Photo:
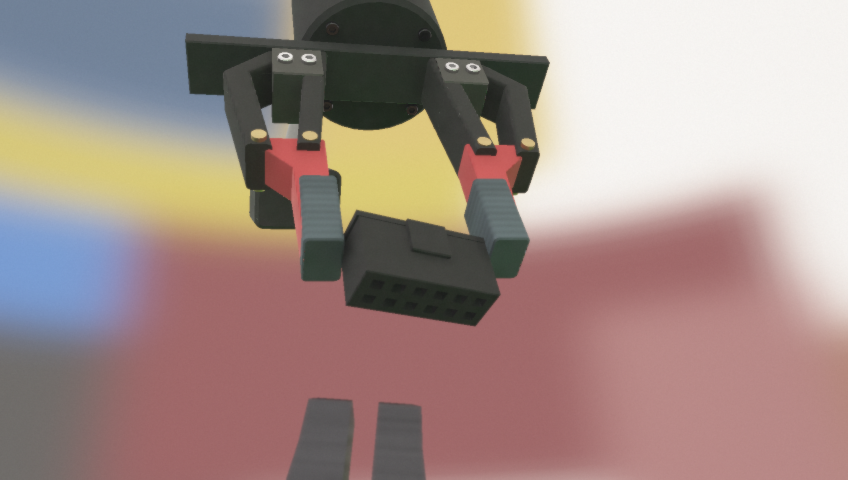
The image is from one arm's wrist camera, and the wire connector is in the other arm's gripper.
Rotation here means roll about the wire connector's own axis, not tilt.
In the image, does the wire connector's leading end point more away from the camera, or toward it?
toward
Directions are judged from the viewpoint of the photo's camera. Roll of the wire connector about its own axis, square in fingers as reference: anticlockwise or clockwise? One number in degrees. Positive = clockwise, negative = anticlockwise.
16
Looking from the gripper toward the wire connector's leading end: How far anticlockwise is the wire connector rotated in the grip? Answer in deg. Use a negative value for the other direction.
16
